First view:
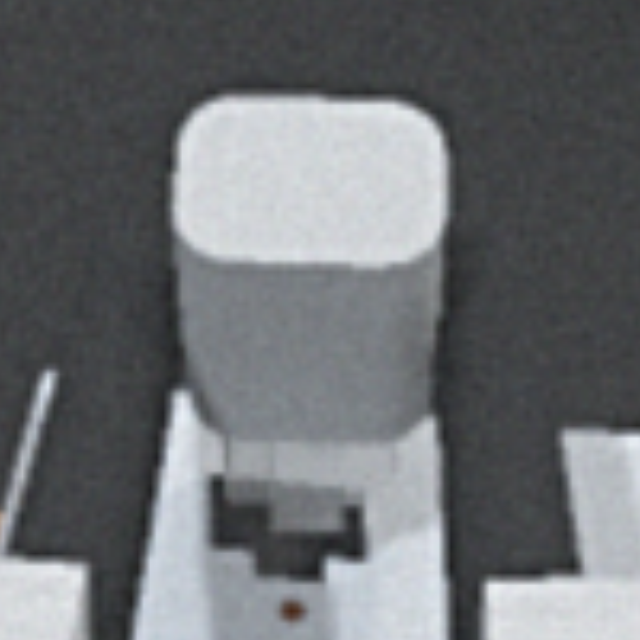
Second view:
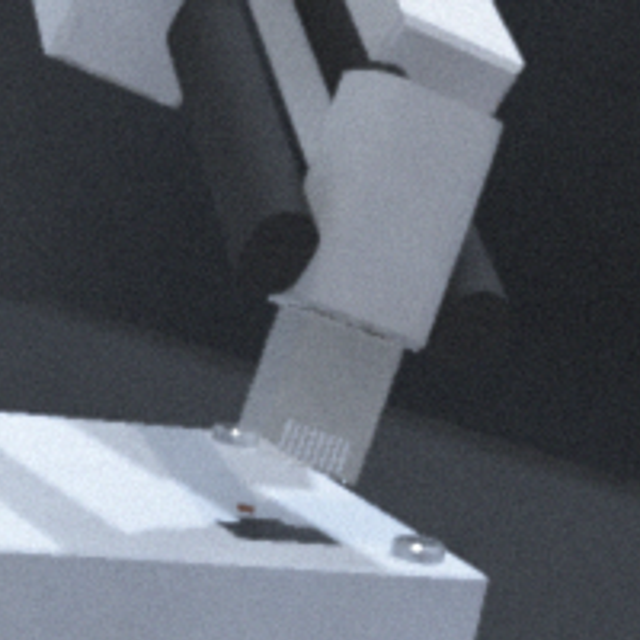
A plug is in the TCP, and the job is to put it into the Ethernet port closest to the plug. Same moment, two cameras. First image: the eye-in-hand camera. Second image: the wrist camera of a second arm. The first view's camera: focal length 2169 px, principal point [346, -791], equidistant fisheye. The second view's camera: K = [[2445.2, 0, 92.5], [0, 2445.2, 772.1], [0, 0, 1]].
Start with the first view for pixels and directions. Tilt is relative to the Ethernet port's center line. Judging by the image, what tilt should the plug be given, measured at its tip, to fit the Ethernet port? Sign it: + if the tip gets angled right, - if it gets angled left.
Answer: -10.2°
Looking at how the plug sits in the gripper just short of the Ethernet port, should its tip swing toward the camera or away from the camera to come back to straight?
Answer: Its tip should swing 11.8° toward the camera.
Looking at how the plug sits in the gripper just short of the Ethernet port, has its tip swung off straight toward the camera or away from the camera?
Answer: Its tip has swung 11.8° away from the camera.
